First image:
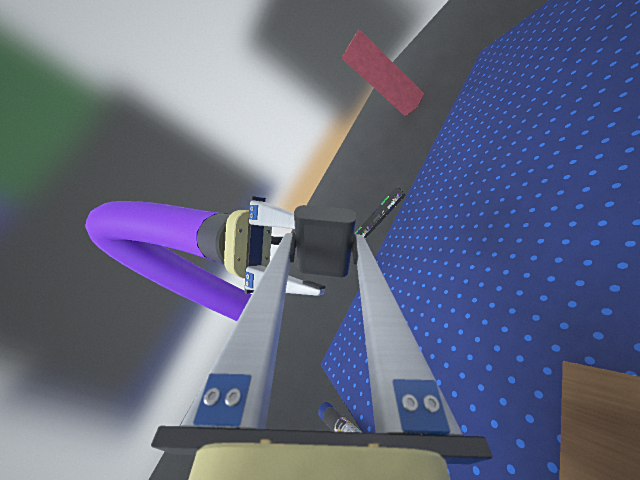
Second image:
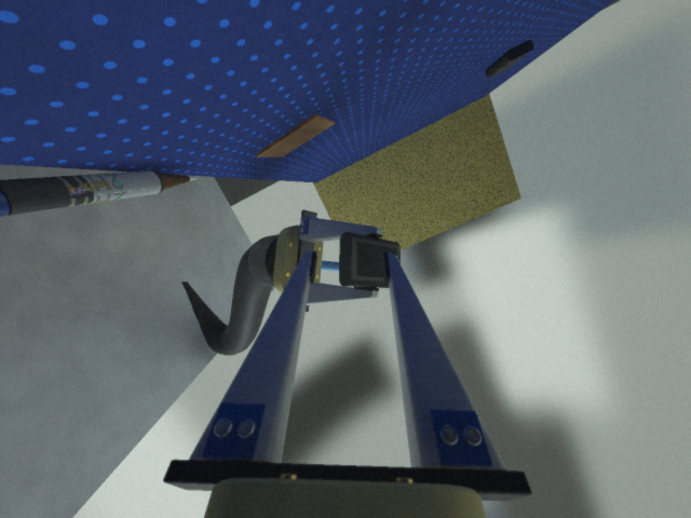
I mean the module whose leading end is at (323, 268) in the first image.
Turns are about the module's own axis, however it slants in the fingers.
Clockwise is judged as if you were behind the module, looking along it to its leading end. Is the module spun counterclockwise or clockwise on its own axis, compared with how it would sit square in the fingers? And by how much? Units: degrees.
6° clockwise

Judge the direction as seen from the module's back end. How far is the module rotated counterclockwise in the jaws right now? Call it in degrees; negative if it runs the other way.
-6

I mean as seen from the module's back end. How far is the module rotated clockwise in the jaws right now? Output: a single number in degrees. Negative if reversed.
6

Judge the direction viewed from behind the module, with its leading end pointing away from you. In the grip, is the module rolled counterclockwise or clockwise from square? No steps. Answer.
clockwise
